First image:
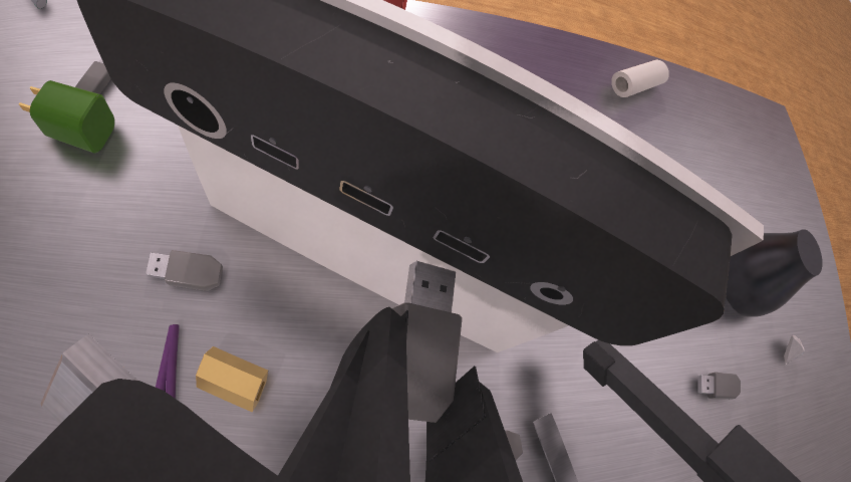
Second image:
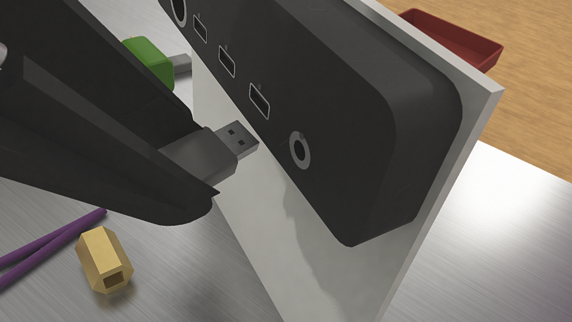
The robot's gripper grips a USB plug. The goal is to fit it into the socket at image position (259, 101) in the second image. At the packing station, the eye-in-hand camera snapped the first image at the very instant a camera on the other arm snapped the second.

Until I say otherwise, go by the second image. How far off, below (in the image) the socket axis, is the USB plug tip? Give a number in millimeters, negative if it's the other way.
+10
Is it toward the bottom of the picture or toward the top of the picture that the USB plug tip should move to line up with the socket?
Up
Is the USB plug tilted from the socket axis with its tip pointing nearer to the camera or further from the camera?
Further
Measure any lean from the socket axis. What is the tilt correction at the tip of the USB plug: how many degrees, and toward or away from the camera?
12.7° toward the camera
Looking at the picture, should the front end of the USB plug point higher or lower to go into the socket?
lower
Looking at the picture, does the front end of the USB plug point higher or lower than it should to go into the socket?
higher
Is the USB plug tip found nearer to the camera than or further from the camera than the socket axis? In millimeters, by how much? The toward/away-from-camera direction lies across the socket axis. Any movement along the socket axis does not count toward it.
Further, 12 mm
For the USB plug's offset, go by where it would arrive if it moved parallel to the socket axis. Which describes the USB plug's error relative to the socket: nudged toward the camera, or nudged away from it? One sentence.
It's nudged away from the camera.
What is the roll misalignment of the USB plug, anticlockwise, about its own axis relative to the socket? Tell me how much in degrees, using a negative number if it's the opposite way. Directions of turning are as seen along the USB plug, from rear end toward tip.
-13.4
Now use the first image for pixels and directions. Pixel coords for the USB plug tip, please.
[433, 267]
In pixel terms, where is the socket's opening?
[461, 247]
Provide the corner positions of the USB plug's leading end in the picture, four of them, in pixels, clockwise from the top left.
[409, 264], [416, 260], [456, 271], [448, 274]
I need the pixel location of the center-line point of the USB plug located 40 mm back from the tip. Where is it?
[414, 418]
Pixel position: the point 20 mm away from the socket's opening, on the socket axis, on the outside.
[428, 320]
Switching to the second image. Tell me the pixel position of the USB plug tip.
[247, 134]
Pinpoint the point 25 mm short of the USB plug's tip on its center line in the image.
[188, 167]
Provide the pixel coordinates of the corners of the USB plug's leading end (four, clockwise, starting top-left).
[237, 119], [260, 142], [257, 150], [235, 127]
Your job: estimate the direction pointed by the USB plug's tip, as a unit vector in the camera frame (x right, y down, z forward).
[0.68, -0.44, 0.58]
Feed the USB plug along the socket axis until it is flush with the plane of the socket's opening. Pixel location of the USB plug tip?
[252, 133]
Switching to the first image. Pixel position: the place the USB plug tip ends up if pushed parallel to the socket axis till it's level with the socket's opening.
[435, 261]
